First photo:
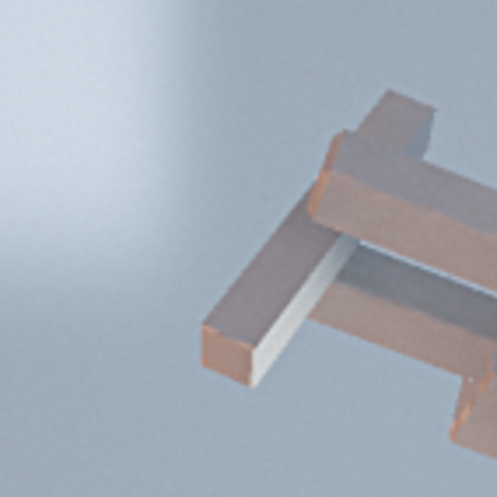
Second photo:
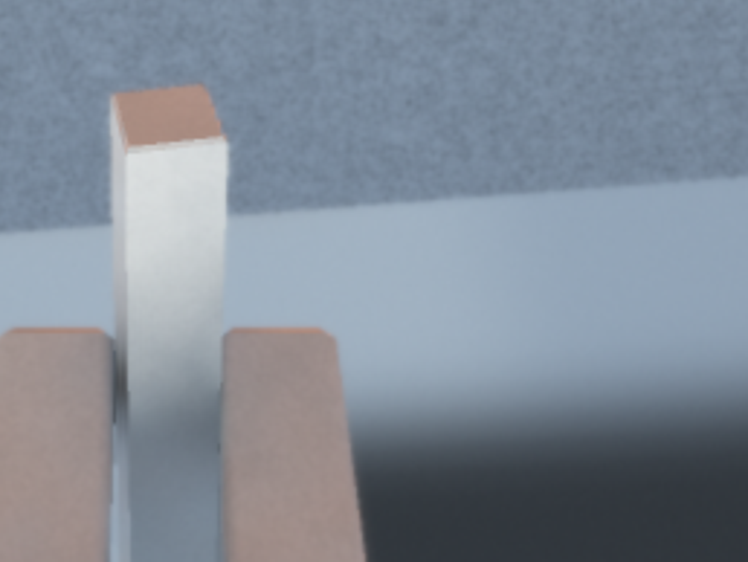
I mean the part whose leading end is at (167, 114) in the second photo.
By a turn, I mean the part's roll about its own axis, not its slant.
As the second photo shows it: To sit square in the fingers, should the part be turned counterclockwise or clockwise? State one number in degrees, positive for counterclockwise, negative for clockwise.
-11
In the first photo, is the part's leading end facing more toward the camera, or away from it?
toward
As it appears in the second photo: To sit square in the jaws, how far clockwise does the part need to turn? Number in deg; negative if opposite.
11
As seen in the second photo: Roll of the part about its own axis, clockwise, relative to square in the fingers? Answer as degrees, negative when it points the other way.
-11
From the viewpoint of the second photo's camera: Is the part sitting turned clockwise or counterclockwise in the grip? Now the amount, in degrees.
counterclockwise, 11°
